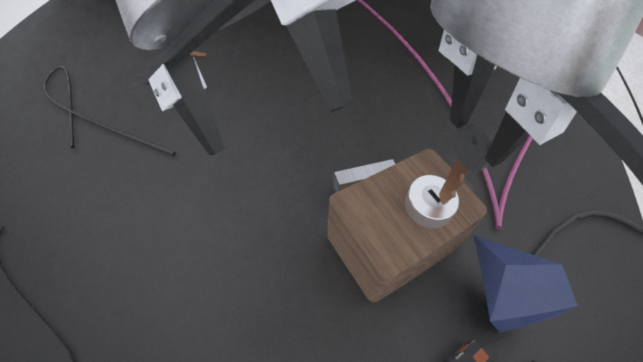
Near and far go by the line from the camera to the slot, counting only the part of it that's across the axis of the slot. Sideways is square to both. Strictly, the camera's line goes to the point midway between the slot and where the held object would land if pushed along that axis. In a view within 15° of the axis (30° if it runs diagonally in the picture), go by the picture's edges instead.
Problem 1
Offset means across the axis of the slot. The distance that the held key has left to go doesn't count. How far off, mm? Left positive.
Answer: -6.0 mm
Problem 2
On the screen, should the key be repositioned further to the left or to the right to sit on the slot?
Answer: It should be repositioned further to the left.
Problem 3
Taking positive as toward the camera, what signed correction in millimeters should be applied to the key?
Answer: -2.6 mm
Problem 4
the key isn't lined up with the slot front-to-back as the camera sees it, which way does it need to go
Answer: back, away from the camera
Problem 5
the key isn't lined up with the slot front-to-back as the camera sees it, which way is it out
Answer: forward, toward the camera
